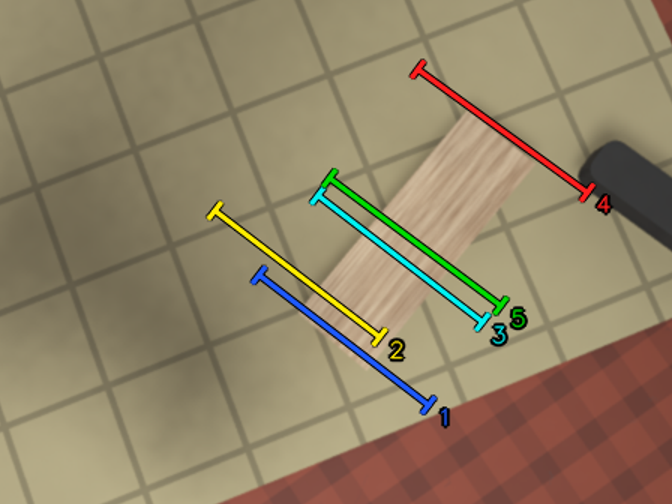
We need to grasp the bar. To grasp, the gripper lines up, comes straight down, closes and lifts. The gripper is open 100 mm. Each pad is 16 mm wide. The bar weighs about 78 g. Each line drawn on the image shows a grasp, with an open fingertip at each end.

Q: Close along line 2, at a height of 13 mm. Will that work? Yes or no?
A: No
